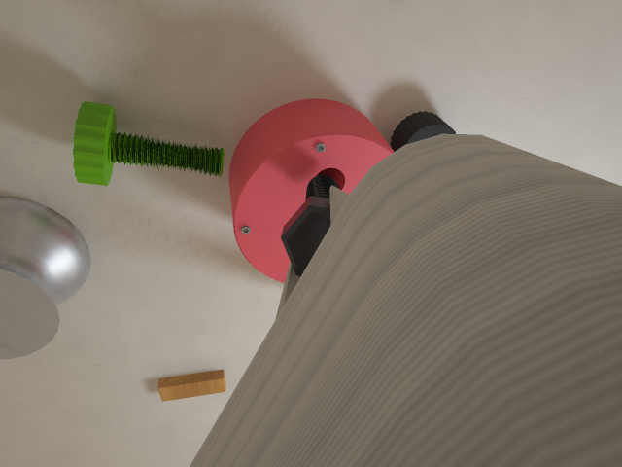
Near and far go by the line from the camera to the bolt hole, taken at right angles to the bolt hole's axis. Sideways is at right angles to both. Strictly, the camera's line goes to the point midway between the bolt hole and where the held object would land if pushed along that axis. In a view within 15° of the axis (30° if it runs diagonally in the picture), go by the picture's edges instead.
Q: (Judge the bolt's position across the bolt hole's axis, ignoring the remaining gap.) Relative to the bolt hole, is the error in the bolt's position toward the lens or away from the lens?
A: Toward the lens

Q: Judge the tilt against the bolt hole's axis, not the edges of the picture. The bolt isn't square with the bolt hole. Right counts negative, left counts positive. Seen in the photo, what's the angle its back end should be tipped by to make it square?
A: -5°

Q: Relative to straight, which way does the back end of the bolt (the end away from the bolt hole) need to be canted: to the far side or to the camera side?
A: Far side

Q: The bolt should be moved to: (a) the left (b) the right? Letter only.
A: b
